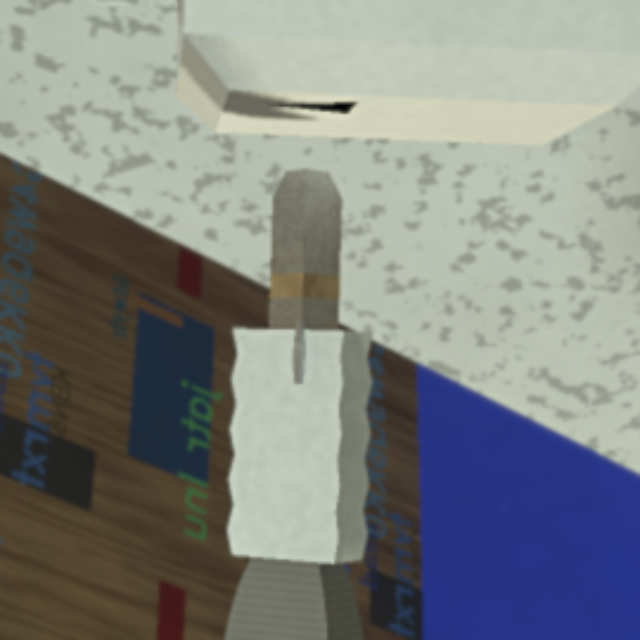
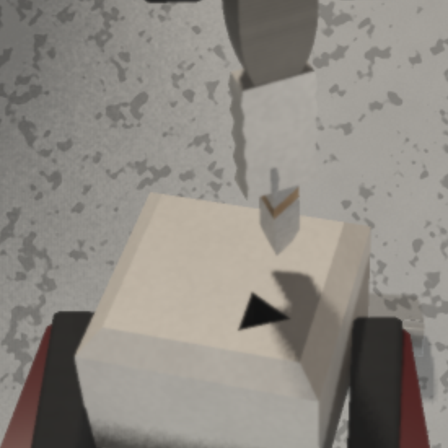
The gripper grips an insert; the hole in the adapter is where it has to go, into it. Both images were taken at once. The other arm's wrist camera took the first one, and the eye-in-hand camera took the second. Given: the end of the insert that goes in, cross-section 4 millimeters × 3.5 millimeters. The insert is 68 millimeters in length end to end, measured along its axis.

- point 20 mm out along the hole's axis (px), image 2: (252, 161)
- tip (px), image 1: (307, 170)
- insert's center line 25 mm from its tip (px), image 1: (295, 610)
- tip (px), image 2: (278, 246)
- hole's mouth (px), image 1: (323, 106)

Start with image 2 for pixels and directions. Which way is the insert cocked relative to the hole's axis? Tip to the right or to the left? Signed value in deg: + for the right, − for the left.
0
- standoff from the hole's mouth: 3 mm

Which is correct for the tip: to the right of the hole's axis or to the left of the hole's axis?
right

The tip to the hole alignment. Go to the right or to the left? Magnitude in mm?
left, 2 mm
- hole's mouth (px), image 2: (260, 313)
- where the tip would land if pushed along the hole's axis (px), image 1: (308, 121)

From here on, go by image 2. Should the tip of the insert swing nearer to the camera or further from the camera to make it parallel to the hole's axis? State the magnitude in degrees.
0°
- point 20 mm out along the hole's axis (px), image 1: (313, 480)
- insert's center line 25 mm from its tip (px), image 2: (271, 43)
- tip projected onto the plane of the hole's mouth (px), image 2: (279, 265)

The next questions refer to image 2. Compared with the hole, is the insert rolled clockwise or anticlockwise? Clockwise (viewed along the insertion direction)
anticlockwise

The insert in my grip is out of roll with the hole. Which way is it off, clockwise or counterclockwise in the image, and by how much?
Counterclockwise, by 37°.
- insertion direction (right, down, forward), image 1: [0.03, -1.00, -0.01]

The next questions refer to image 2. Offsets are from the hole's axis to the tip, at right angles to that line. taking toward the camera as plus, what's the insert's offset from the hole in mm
-6 mm

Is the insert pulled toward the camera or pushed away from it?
pushed
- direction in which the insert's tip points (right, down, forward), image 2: [0.05, 0.69, 0.73]
